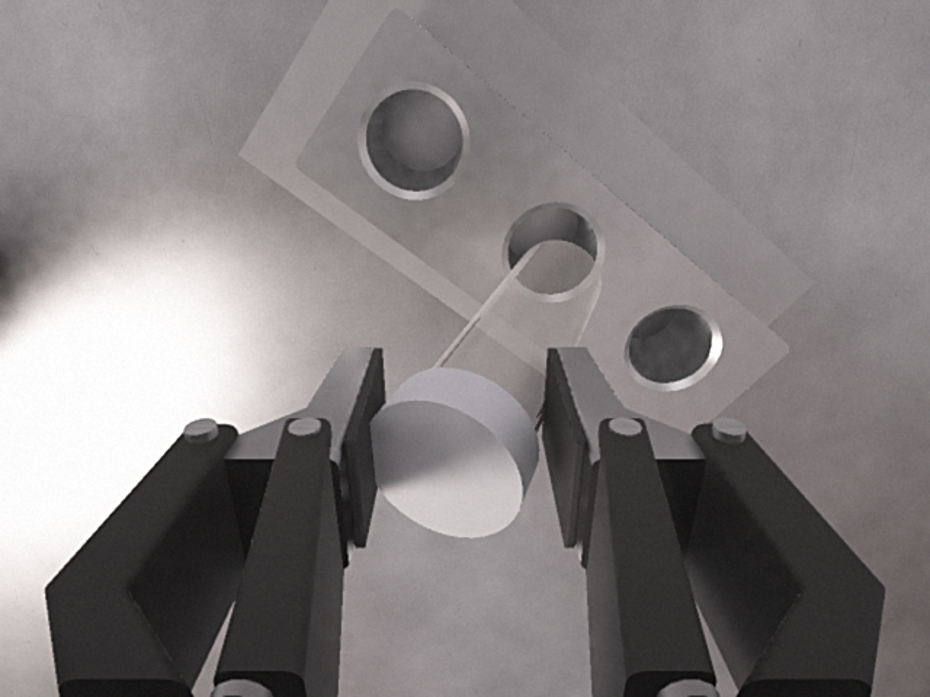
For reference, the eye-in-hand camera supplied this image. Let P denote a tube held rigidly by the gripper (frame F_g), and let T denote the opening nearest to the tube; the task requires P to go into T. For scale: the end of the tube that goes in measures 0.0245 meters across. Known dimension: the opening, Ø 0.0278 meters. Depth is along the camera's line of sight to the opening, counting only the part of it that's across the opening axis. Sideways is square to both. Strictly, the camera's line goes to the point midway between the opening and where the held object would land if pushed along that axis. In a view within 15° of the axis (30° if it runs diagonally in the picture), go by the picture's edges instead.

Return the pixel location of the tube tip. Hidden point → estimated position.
(558, 279)

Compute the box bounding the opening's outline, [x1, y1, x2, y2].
[508, 209, 598, 296]

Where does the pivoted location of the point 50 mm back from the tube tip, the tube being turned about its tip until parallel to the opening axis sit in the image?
(592, 358)

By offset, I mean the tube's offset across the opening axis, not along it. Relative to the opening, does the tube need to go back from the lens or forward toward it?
Forward toward the lens, 2.9 mm.

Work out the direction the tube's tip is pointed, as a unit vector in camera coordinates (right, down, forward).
[0.36, -0.47, 0.80]

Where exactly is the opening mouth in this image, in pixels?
(553, 254)
